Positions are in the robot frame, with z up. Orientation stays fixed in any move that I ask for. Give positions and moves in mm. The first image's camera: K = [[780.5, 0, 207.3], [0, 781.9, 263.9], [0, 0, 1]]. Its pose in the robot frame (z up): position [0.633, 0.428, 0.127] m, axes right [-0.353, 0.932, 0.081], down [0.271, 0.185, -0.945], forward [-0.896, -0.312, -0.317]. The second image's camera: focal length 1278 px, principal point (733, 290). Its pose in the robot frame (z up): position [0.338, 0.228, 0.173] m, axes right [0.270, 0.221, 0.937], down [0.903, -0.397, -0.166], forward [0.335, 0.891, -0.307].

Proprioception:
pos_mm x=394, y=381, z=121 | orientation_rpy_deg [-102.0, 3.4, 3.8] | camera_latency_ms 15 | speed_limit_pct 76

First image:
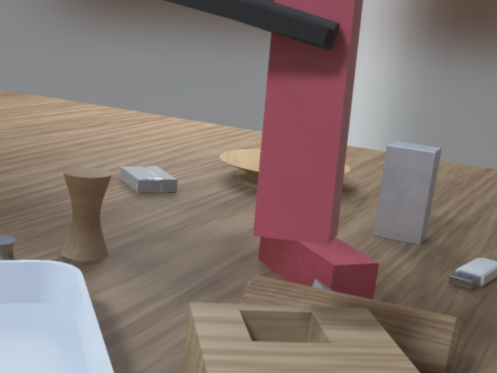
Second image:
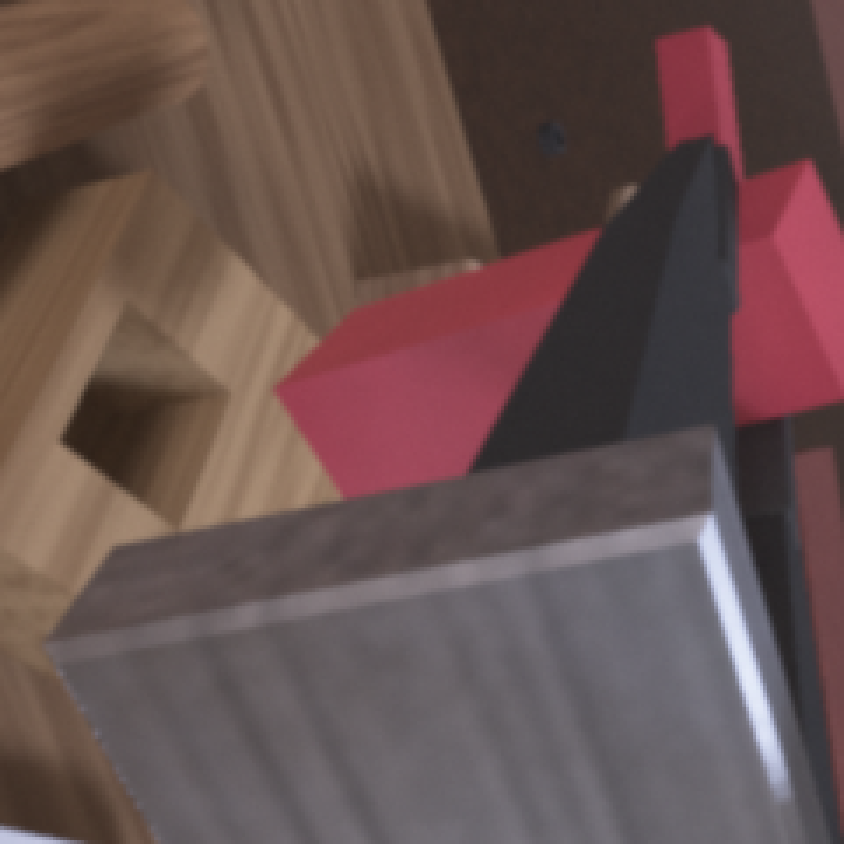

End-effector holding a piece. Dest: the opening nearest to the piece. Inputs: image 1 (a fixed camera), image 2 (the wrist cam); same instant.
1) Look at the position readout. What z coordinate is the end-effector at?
121 mm
